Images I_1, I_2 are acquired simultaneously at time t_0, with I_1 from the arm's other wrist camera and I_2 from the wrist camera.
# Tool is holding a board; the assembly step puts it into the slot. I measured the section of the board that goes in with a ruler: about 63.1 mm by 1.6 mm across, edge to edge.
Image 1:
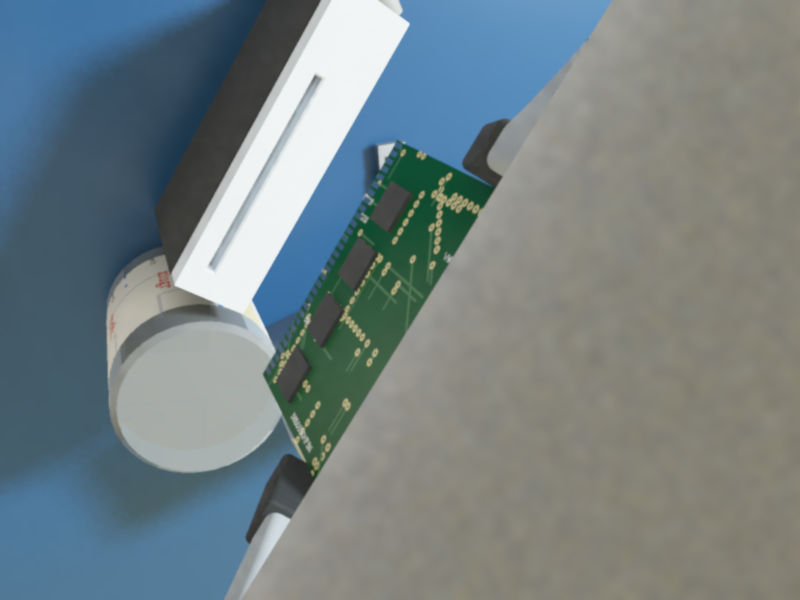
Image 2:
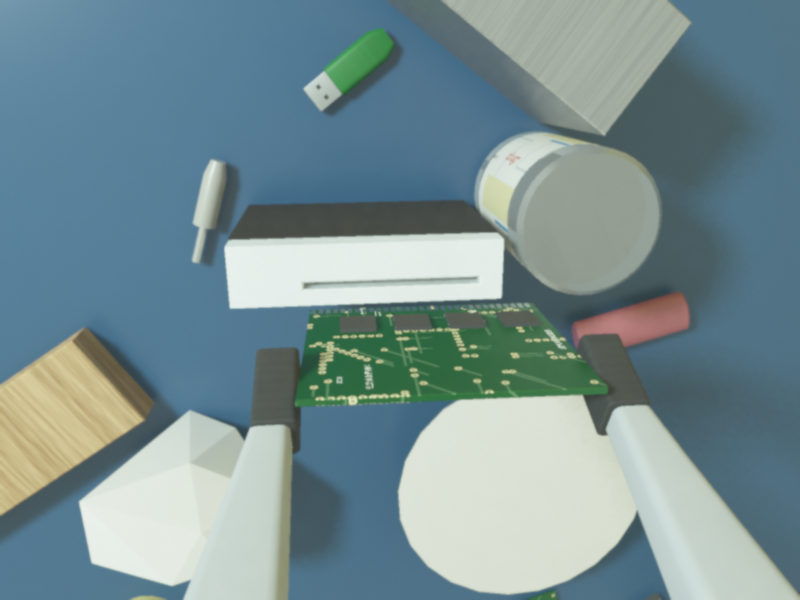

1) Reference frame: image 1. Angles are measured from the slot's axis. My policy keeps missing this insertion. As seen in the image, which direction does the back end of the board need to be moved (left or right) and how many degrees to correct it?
Left, 1.9 degrees

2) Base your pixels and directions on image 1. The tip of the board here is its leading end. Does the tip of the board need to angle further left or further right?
Further right

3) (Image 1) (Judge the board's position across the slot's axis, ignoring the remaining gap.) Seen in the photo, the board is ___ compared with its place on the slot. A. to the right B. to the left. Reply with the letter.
A

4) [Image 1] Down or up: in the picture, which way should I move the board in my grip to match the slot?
up

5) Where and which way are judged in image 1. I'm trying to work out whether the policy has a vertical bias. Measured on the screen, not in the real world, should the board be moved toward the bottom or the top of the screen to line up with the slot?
Top

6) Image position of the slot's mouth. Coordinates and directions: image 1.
(263, 176)

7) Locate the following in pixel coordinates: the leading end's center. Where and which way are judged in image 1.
(330, 261)

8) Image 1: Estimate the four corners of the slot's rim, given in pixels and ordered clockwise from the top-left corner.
(314, 74), (322, 79), (214, 272), (206, 268)

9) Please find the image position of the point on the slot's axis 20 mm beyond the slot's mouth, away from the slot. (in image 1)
(278, 194)

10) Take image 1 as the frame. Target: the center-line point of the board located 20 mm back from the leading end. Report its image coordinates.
(359, 292)

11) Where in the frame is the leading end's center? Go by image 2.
(422, 308)

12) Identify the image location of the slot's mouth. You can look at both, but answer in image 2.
(392, 283)

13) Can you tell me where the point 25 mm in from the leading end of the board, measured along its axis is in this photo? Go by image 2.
(433, 339)

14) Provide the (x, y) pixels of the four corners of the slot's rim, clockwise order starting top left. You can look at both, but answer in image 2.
(303, 283), (479, 277), (479, 283), (303, 290)

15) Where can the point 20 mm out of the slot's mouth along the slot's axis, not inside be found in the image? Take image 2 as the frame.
(398, 301)

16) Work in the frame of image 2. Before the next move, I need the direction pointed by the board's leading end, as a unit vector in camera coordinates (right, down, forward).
[-0.08, -0.29, 0.95]

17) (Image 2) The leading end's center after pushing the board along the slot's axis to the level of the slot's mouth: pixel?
(403, 260)

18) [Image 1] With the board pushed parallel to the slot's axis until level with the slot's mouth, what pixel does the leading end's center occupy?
(281, 200)

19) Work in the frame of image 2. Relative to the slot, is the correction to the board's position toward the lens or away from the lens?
Away from the lens

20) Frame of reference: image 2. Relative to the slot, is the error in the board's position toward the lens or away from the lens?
Toward the lens
